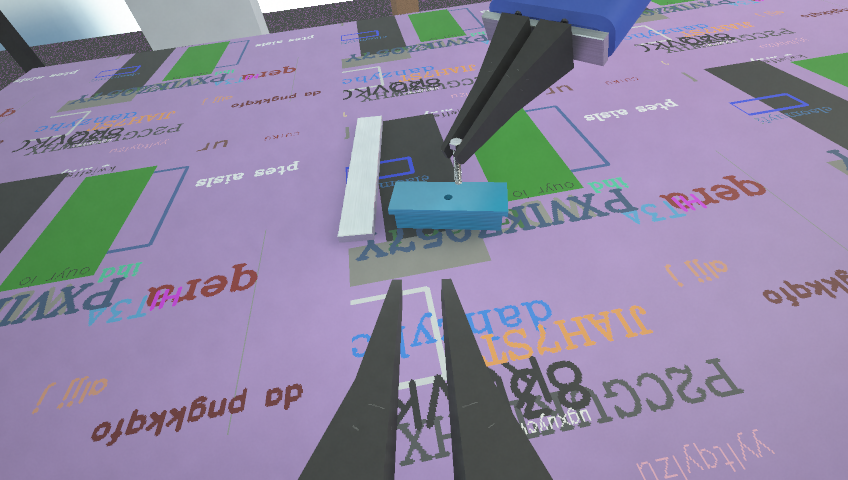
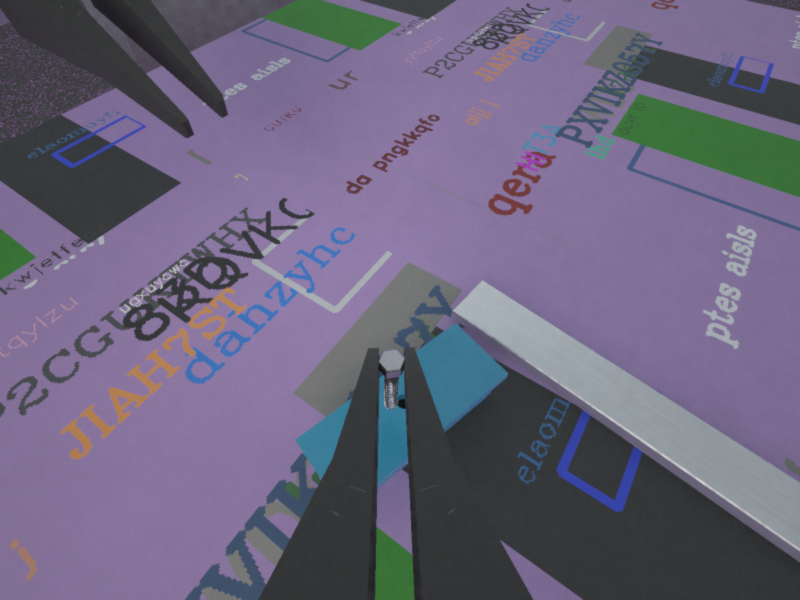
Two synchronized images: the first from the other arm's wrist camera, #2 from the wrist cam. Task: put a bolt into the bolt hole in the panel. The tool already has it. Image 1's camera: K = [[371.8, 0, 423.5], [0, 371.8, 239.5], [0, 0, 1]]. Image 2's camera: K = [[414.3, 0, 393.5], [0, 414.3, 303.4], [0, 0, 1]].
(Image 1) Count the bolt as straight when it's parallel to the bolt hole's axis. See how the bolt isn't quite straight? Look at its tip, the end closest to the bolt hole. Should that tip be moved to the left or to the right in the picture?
Left

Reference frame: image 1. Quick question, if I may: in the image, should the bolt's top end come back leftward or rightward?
It should come back 1.7° rightward.

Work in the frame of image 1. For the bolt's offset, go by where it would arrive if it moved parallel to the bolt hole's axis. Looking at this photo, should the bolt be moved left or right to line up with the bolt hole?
It should be moved left.

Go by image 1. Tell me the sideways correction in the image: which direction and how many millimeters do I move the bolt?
Left, 8 mm

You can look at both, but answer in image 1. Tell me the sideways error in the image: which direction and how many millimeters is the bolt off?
Right, 8 mm
